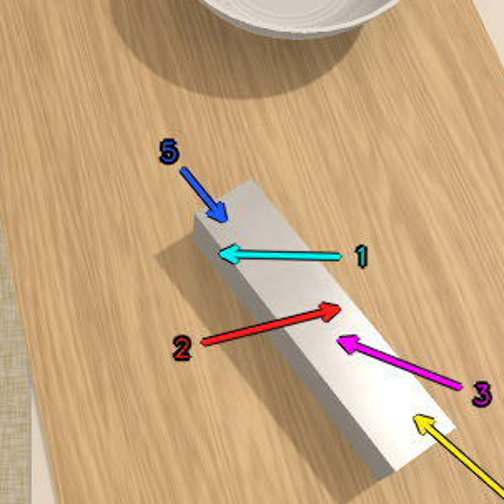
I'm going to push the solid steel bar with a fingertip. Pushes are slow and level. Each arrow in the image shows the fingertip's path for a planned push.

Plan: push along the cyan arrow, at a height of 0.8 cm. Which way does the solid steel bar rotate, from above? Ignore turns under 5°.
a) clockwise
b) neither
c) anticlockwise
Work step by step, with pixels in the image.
The push goes from (337, 256) to (222, 254).
In the image, it goes mostly left.
The center of mass is at (313, 325). Projected to the push's height, it's at (310, 330).
The push's line passes above the center of mass.
Pushing left, above the center of mass, turns it counterclockwise.
Answer: c
